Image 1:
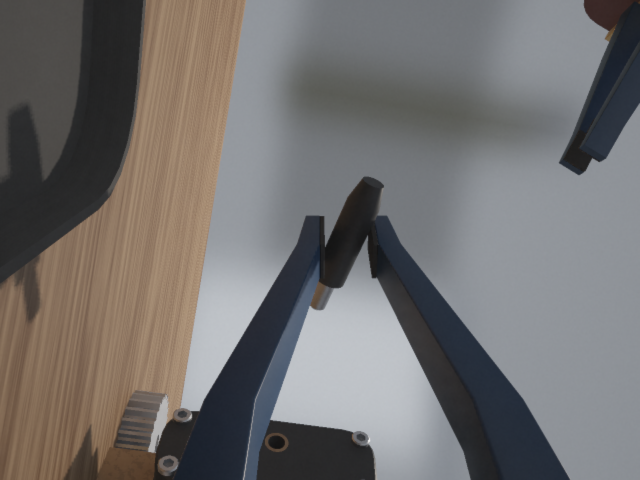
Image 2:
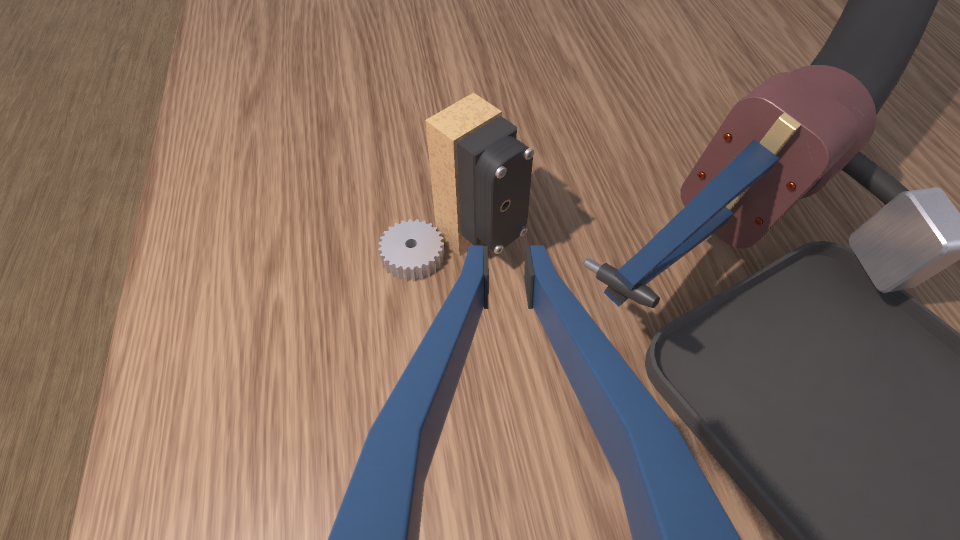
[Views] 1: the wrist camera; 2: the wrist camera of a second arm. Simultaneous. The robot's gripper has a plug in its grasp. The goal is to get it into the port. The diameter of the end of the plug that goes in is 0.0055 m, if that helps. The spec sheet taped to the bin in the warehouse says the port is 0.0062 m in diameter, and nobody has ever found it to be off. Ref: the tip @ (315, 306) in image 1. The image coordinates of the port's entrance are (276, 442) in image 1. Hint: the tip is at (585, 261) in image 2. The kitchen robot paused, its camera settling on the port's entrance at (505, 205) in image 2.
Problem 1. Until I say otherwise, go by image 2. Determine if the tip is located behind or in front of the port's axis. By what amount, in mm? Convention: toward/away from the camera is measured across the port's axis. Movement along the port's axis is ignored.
in front, 3.0 mm
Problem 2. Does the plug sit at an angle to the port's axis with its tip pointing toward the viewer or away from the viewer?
away
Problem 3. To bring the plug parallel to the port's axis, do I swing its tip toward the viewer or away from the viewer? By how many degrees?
toward, 9°
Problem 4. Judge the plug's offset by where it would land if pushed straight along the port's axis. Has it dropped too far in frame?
No
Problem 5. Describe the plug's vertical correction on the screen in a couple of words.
Move it down
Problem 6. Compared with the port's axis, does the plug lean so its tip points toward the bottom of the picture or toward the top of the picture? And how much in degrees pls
down, 6°
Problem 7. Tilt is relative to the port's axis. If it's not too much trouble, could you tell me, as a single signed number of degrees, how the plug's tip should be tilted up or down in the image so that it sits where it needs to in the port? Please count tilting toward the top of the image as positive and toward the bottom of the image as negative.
+6°
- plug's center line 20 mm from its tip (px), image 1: (340, 253)
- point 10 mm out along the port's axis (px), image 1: (280, 422)
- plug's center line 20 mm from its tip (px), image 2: (616, 279)
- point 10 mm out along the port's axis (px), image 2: (517, 215)
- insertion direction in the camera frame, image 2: [-0.68, -0.58, 0.45]
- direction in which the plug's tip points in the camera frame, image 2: [-0.67, -0.46, 0.59]
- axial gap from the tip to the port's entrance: 60.6 mm
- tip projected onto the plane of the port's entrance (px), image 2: (505, 200)
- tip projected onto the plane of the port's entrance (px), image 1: (287, 444)
